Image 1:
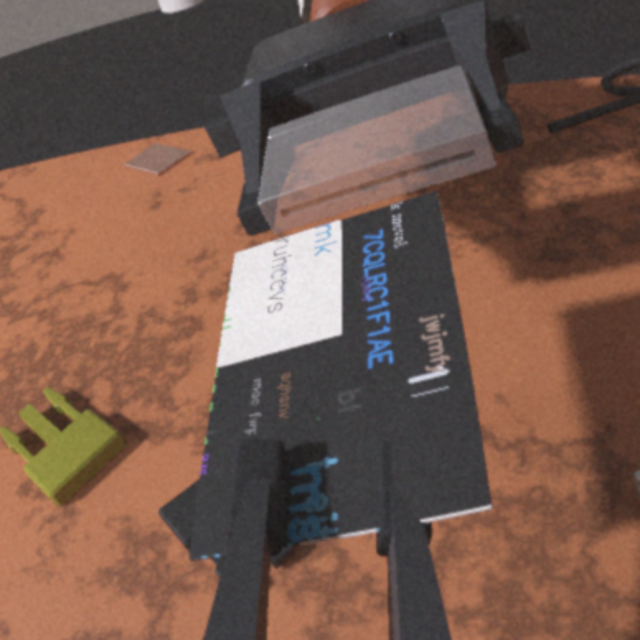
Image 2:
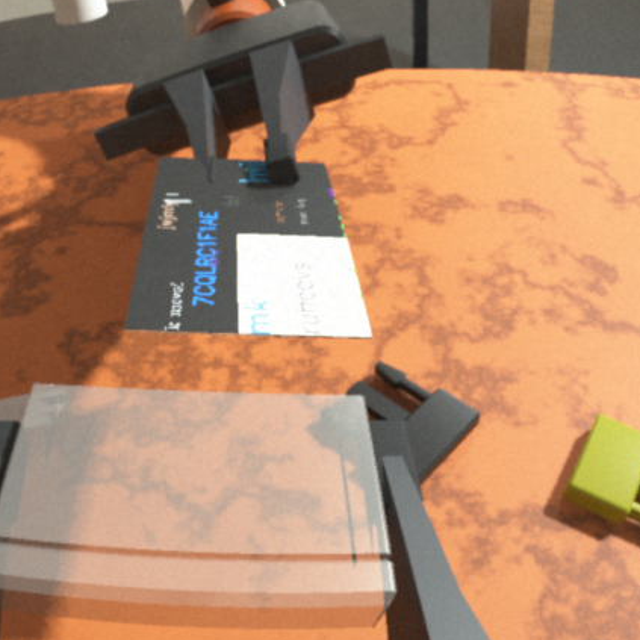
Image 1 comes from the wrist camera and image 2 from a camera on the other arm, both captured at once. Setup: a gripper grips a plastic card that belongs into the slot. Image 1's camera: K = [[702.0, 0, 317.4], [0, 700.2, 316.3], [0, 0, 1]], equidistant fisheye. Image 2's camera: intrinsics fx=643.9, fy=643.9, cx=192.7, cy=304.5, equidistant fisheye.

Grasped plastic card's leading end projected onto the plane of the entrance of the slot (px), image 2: (250, 397)
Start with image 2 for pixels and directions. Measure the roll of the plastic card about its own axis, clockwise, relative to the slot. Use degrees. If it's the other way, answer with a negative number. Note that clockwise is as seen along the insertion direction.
0.0
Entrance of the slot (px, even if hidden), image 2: (196, 411)
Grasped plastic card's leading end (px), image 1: (333, 223)
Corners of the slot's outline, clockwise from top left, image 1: (279, 210), (473, 149), (476, 157), (283, 218)
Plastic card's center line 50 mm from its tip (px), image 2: (245, 216)
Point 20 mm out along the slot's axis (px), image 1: (379, 228)
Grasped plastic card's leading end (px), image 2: (249, 334)
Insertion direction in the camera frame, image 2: [-0.05, 0.62, -0.78]
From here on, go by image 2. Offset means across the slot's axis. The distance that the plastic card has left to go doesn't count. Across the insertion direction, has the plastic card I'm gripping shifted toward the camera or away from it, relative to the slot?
It has shifted toward the camera.
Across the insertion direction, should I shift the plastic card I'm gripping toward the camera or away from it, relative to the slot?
I should shift it away from the camera.
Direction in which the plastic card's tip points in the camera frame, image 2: [-0.05, 0.62, -0.78]
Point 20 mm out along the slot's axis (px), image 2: (200, 343)
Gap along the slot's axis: 18.6 mm
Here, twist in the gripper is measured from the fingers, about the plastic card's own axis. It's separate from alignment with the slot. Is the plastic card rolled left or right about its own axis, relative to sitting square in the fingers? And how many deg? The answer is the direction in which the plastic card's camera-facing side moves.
Right, 21.9°
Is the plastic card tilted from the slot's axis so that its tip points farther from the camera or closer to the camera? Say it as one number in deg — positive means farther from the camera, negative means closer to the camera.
-0.2
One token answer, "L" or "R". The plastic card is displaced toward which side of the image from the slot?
R
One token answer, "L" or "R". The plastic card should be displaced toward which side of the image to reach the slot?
L
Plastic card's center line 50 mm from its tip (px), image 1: (332, 375)
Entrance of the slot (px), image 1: (375, 183)
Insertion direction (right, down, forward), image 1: [0.02, -0.69, 0.72]
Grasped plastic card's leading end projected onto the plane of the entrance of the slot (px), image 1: (333, 182)
